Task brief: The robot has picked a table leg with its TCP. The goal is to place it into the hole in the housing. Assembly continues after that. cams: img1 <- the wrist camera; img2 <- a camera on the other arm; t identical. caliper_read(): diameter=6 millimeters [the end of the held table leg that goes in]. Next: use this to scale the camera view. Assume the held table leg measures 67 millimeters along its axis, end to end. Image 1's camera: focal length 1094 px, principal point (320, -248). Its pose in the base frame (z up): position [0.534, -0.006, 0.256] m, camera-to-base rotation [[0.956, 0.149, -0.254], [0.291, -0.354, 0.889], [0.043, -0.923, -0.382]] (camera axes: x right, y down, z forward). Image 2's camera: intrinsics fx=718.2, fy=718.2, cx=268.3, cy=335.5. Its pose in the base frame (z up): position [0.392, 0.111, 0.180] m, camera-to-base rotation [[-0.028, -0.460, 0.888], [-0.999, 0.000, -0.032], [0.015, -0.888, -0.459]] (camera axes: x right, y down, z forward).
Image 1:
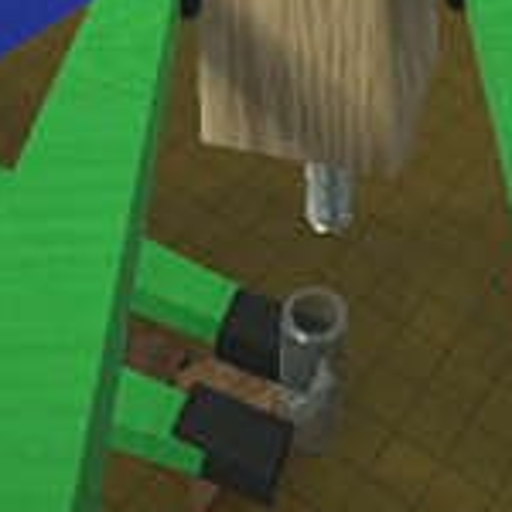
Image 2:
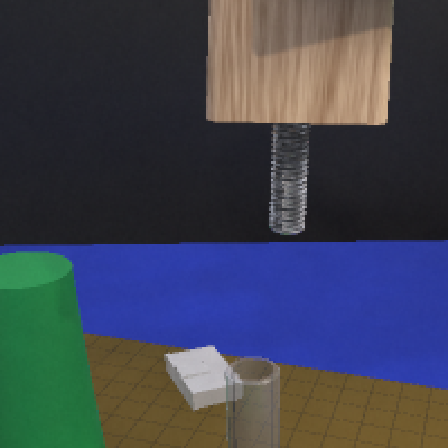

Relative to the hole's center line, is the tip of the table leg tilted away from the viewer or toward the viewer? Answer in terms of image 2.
away
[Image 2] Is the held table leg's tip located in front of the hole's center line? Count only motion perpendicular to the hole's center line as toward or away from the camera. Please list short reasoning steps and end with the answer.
Image 2: tip at (287, 228), hole at (252, 369)
Image 1: tip at (329, 215), hole at (315, 313)
Let g be the gap along the axis, d the offset away from image 2's camera, and s the offset to the right in image 2
s ≈ 6.0 mm
In image 2 it looks 23.4 mm out along the axis: 0.87 g + 0.5 d - 0.01 s = 23.4
In image 1 it looks 1.0 mm across the axis (right is positive): 0.96 d - 0.27 s = 1.0
Solving: g = 25.4 mm, d = 2.7 mm
Answer: no
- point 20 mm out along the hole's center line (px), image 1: (321, 210)
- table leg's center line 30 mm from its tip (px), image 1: (323, 33)
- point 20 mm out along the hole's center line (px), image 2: (251, 265)
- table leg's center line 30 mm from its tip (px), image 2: (295, 36)
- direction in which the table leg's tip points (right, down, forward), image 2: [-0.03, 0.85, 0.52]
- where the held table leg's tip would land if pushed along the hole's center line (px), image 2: (285, 361)
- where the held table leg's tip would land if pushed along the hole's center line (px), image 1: (320, 351)
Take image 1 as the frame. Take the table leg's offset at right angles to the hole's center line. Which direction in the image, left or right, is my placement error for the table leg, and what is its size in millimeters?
Right, 1.1 mm
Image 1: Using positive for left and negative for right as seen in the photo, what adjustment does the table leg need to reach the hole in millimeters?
+1.1 mm
